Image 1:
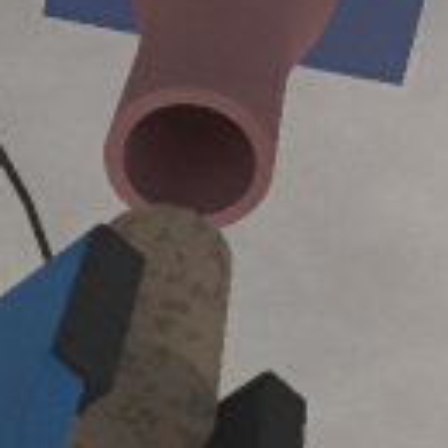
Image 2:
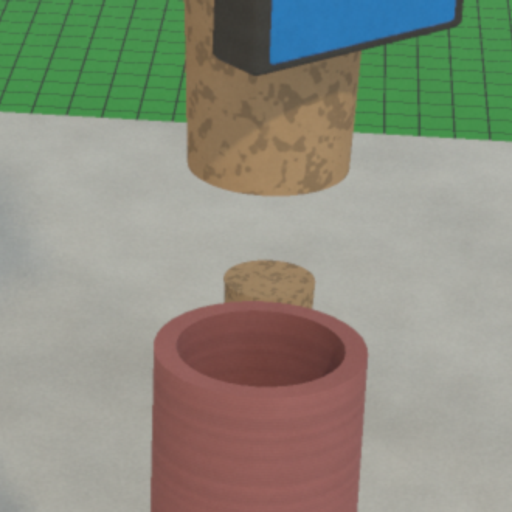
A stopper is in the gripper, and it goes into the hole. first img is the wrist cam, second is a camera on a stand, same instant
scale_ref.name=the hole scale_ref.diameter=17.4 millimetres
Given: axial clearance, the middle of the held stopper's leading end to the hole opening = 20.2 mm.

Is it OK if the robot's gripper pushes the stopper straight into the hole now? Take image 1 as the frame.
Yes. It's lined up and straight, so slide it straight in.
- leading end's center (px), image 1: (163, 261)
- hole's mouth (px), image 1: (189, 161)
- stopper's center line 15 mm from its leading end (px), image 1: (140, 352)
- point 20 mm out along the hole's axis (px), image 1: (164, 259)
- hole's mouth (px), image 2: (261, 347)
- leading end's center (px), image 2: (268, 164)
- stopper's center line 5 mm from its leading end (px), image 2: (270, 116)
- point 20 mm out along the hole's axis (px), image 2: (269, 166)
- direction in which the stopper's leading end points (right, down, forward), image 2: [-0.05, 0.87, 0.48]
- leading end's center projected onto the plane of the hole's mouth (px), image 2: (260, 348)
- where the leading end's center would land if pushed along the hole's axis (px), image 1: (188, 162)
